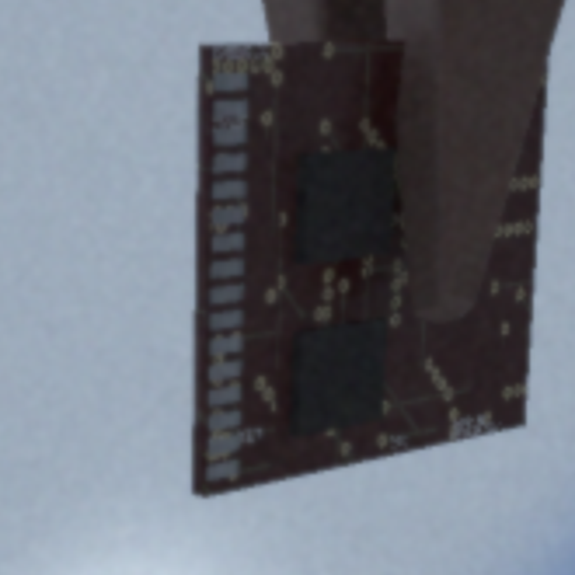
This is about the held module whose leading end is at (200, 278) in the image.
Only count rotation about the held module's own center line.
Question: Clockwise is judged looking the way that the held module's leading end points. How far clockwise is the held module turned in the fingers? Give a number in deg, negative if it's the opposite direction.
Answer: -18
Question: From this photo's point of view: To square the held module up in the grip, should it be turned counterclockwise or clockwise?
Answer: Counterclockwise
